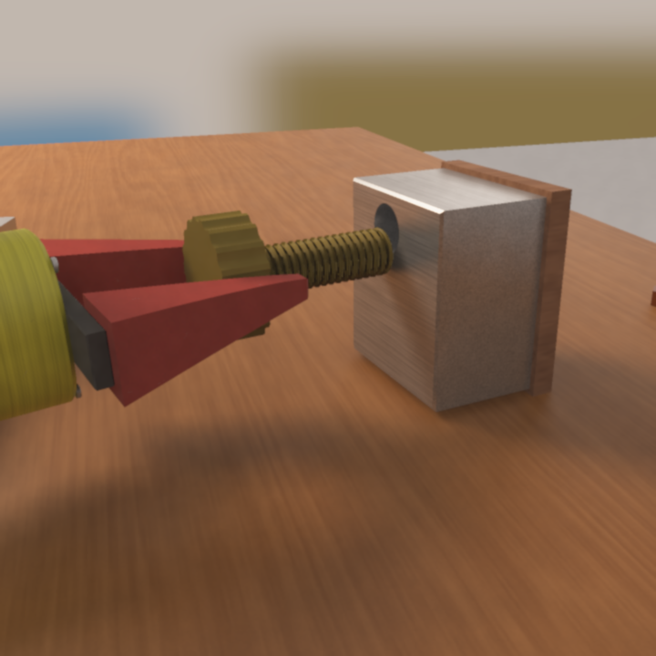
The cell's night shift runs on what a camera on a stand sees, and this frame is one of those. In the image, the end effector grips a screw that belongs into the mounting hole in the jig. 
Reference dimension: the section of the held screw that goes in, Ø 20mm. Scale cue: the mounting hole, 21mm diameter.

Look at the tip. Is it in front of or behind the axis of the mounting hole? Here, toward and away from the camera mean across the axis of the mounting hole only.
behind
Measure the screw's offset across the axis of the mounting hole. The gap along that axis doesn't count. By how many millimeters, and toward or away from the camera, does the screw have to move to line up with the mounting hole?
2 mm toward the camera.
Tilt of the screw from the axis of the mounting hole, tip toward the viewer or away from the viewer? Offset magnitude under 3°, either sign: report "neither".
neither
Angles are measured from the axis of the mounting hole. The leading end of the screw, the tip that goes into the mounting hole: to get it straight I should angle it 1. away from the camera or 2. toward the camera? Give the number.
2
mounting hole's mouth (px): (386, 228)
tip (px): (381, 251)
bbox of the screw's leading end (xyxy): [370, 229, 392, 272]
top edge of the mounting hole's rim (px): (382, 203)
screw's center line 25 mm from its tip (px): (327, 260)
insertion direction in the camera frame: [0.91, -0.17, 0.39]
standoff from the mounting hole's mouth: 2 mm
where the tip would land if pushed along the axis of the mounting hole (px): (386, 250)
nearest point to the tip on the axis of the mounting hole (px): (381, 229)
